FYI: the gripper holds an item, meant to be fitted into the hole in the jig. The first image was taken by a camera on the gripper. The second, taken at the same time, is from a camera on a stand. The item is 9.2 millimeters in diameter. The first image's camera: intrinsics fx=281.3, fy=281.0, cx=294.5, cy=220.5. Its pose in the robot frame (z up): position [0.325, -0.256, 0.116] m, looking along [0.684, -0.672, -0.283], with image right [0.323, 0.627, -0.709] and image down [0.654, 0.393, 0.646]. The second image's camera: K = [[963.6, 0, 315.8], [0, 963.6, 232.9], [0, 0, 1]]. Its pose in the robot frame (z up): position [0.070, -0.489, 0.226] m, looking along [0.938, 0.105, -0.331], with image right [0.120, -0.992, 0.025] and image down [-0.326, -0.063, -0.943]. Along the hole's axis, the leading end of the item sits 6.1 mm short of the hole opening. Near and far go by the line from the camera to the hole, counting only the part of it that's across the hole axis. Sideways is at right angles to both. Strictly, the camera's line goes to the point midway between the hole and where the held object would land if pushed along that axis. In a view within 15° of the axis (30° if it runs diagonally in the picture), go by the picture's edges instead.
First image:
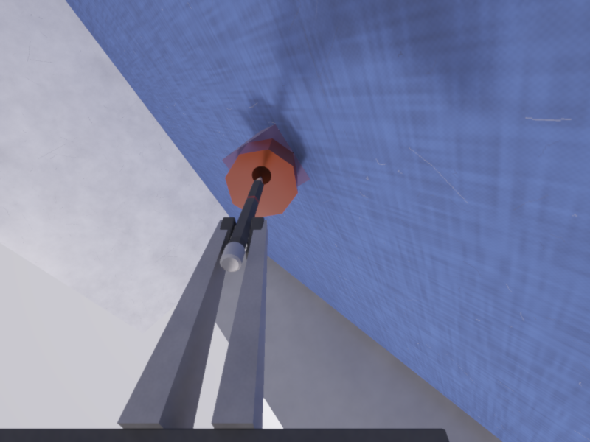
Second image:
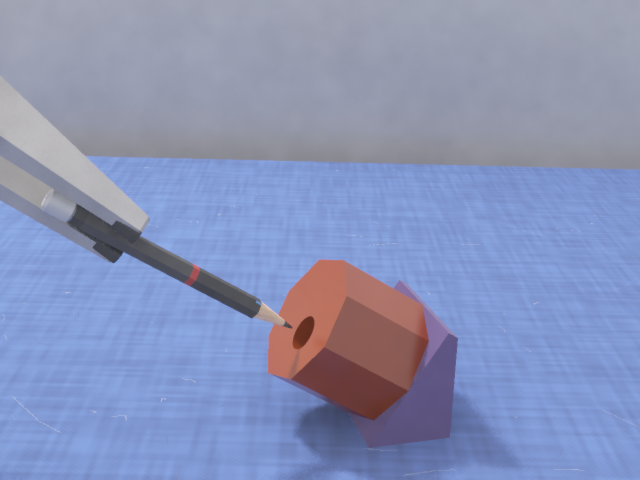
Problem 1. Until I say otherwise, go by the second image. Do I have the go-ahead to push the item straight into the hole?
Yes. It's lined up and straight, so slide it straight in.
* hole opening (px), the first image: (261, 175)
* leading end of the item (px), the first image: (260, 177)
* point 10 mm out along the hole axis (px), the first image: (260, 179)
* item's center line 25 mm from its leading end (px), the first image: (256, 188)
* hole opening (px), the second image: (303, 332)
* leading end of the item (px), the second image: (292, 327)
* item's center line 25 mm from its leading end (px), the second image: (244, 302)
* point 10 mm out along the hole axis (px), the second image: (284, 323)
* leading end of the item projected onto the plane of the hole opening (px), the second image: (303, 333)
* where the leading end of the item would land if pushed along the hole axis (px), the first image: (261, 175)

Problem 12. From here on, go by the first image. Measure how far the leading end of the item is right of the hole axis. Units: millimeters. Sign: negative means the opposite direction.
-0.2
